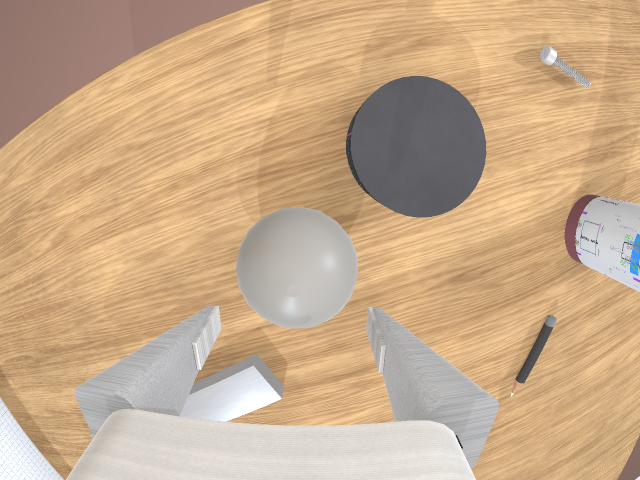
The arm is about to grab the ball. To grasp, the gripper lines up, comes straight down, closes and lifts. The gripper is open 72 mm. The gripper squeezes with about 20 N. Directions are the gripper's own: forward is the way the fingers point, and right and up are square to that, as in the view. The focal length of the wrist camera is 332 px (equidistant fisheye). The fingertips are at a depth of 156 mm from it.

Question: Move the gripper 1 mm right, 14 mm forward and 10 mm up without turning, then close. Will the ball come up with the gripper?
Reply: No
